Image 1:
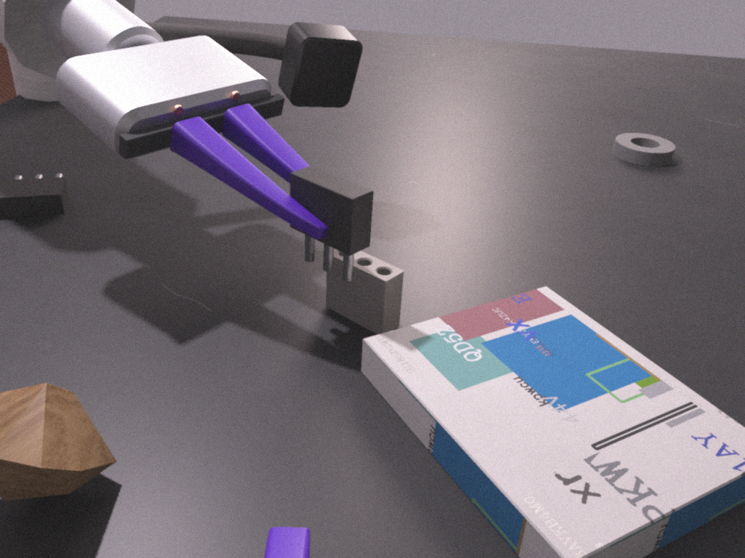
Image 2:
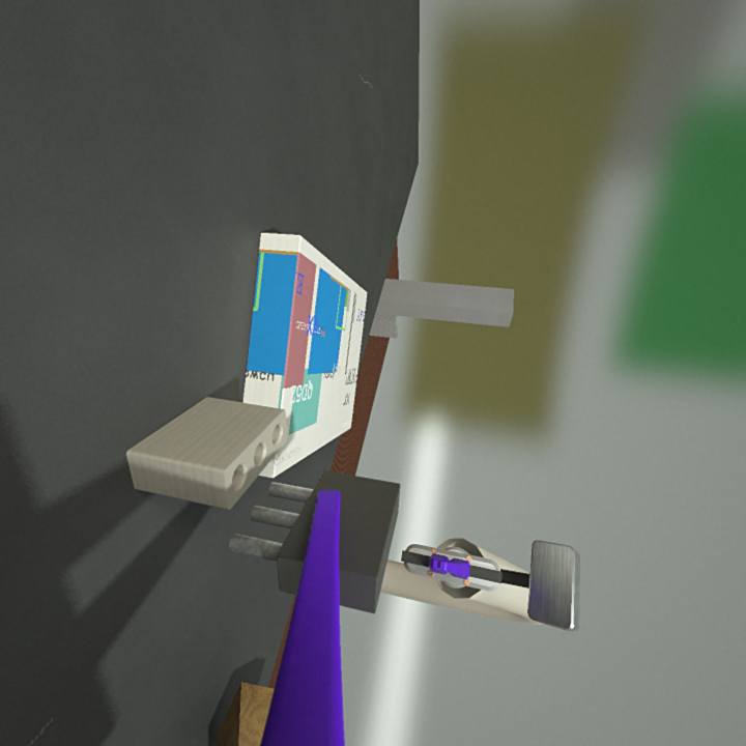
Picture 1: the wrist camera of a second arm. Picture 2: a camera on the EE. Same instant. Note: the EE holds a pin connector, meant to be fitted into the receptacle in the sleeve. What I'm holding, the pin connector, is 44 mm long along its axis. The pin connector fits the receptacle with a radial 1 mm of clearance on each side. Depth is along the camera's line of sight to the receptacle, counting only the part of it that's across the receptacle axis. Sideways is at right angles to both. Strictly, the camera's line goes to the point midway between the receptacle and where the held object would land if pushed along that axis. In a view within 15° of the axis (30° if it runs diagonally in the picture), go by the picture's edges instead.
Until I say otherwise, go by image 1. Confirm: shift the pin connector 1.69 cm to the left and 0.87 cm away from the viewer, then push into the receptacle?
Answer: Not yet. That move goes the wrong way. Move the pin connector 1.69 cm to the right and 0.87 cm away from the viewer. Then slide it straight in.

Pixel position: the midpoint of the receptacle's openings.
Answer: (364, 261)

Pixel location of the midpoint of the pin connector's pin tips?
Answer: (328, 269)

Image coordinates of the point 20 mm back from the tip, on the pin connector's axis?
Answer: (329, 230)

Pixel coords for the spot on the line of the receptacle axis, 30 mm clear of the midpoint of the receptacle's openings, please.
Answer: (367, 203)

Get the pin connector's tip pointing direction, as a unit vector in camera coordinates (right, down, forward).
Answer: [-0.06, 0.86, 0.51]

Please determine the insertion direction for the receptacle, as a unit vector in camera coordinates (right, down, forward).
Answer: [-0.05, 0.86, 0.51]

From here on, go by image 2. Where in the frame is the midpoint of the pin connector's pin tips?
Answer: (254, 513)

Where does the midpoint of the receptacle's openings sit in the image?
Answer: (260, 453)

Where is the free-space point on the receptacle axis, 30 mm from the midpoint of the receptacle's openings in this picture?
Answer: (351, 470)

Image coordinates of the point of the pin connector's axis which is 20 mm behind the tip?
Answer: (314, 525)

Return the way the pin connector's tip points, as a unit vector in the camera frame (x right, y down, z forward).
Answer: [-0.98, -0.12, 0.19]

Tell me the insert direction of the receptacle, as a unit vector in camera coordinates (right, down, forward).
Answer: [-0.97, -0.13, 0.19]

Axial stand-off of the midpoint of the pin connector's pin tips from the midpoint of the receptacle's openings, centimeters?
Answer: 0.03 cm

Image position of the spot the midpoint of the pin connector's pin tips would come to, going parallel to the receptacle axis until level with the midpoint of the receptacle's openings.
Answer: (253, 512)

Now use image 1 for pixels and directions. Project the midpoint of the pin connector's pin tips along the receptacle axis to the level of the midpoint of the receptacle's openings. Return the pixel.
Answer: (328, 269)
